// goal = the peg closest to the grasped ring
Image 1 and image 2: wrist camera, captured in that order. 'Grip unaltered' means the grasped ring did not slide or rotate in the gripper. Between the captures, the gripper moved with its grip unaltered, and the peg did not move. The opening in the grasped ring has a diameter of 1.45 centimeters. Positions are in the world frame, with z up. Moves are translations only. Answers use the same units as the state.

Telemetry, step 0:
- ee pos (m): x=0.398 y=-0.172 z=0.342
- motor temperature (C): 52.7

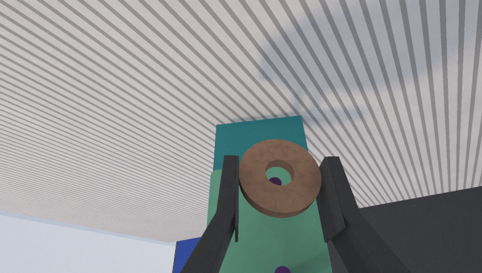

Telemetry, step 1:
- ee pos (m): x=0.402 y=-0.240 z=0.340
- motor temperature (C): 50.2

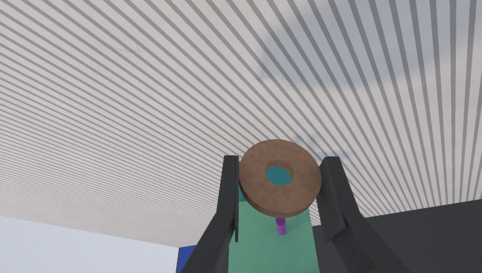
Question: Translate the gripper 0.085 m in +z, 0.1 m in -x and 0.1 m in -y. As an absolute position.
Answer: x=0.302 y=-0.340 z=0.425
